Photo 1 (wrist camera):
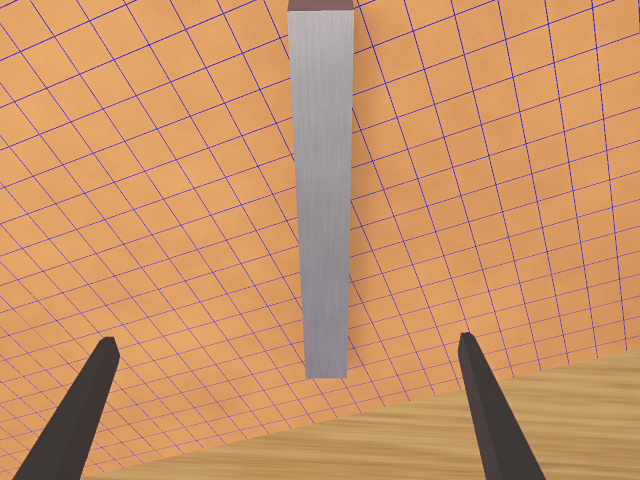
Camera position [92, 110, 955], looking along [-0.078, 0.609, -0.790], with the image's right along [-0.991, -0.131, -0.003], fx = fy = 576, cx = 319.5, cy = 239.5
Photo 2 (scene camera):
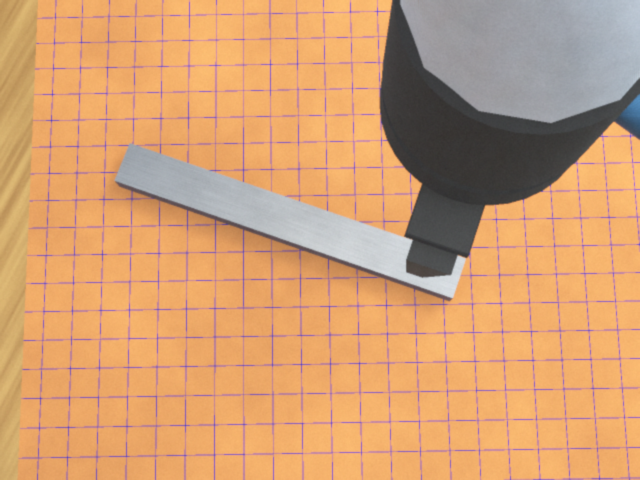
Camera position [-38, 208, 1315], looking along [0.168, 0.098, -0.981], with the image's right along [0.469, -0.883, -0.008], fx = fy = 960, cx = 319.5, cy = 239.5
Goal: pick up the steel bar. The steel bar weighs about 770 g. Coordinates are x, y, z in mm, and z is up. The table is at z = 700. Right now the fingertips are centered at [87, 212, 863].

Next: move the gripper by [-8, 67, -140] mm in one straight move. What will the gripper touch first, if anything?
Nothing

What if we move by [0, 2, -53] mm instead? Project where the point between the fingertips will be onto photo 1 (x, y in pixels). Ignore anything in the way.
[294, 218]

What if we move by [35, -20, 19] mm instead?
[99, 329]

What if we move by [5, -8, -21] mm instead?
[274, 260]

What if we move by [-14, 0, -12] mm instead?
[344, 313]

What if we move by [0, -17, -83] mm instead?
[304, 119]

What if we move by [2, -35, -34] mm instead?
[297, 140]

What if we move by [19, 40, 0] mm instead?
[205, 437]
